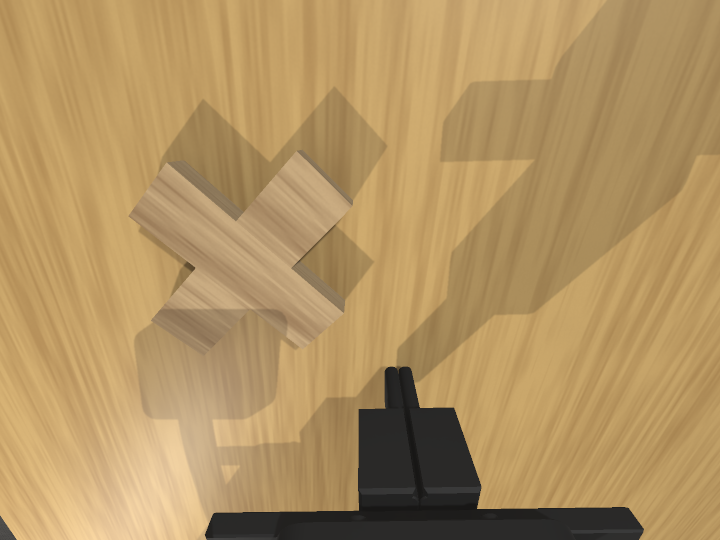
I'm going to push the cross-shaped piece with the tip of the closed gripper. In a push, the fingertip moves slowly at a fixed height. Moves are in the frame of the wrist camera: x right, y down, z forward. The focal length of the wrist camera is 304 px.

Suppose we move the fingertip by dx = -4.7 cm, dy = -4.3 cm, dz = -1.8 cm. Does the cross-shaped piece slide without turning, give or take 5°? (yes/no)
yes

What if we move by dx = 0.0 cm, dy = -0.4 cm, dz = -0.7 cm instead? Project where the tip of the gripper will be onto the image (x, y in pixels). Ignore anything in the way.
(399, 381)
